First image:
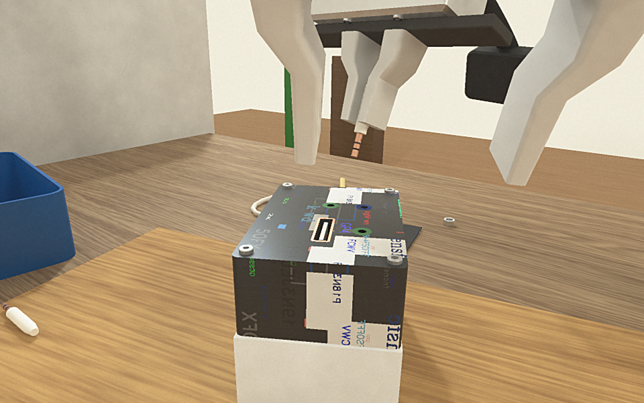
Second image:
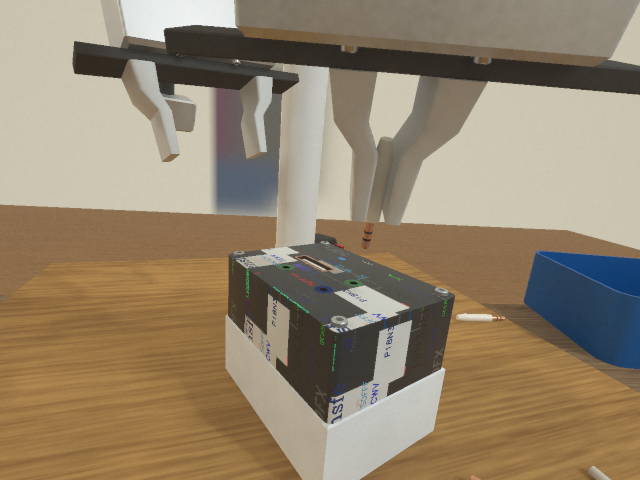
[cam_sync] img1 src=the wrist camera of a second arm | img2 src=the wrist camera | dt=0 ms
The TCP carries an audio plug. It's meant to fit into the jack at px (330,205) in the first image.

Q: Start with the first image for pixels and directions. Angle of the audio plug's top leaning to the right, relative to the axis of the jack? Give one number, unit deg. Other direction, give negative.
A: +12.1
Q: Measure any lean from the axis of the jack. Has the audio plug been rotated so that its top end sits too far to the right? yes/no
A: yes
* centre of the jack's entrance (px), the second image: (353, 283)
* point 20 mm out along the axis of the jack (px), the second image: (357, 244)
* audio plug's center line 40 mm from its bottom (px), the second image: (383, 155)
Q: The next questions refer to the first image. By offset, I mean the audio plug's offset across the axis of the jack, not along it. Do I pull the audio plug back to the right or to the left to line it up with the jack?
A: left
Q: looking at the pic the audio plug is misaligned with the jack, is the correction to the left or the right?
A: to the left
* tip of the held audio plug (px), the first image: (354, 157)
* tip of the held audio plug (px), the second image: (365, 247)
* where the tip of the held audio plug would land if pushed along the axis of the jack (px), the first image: (352, 197)
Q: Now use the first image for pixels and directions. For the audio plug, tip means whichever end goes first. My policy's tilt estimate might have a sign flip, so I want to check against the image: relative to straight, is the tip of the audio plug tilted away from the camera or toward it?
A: The tip is tilted toward the camera.
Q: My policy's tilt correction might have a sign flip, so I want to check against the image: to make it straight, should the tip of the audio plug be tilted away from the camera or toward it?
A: The tip should be tilted away from the camera.
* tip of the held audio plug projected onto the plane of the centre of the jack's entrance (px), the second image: (359, 299)
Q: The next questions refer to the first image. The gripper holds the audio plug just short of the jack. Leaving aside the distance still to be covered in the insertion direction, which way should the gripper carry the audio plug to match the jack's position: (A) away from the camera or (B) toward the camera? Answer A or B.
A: B
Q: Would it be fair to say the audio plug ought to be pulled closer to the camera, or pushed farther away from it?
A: pulled
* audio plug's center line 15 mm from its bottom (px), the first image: (360, 131)
